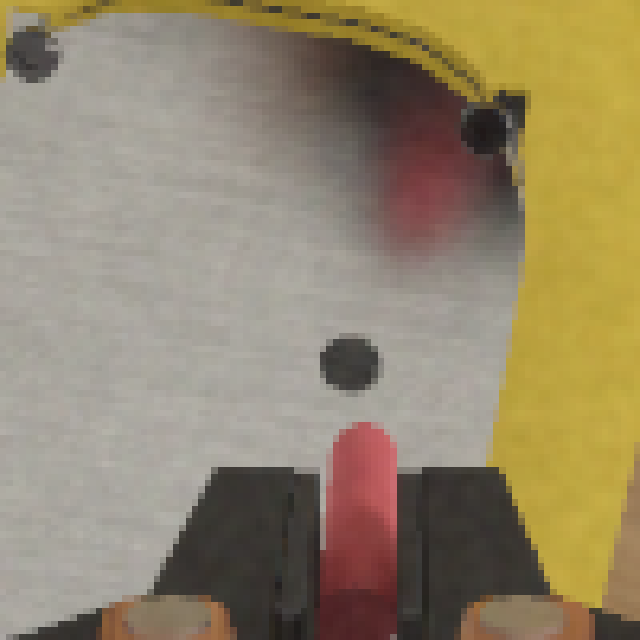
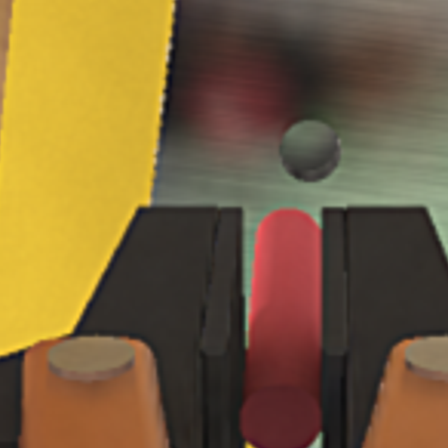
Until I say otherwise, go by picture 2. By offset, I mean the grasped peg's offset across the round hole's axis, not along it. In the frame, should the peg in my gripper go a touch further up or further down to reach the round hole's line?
up
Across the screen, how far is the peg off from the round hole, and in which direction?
3.4 mm to the left
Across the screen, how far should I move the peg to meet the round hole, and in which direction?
3.4 mm to the right
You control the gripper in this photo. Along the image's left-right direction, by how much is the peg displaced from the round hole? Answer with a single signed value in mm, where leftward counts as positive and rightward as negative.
+3.4 mm
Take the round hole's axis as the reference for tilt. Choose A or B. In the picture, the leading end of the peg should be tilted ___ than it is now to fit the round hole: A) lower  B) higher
A
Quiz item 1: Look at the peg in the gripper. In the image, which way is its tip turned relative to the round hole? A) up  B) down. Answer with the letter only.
A
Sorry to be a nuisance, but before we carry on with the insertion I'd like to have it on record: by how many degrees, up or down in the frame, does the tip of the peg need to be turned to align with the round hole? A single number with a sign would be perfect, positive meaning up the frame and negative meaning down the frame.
-6°
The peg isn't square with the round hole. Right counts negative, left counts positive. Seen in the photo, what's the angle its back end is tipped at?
4°
